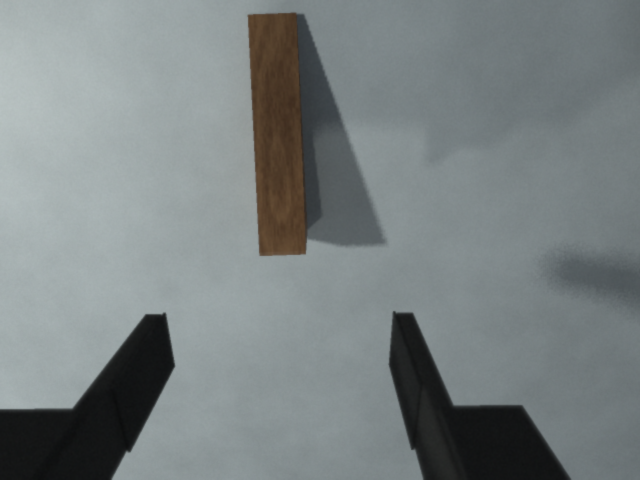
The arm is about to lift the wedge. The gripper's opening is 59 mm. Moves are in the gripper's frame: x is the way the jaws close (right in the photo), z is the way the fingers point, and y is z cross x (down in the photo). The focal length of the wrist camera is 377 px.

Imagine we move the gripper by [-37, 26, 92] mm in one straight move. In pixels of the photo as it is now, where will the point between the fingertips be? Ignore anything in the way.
[228, 275]

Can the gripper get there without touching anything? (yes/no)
yes
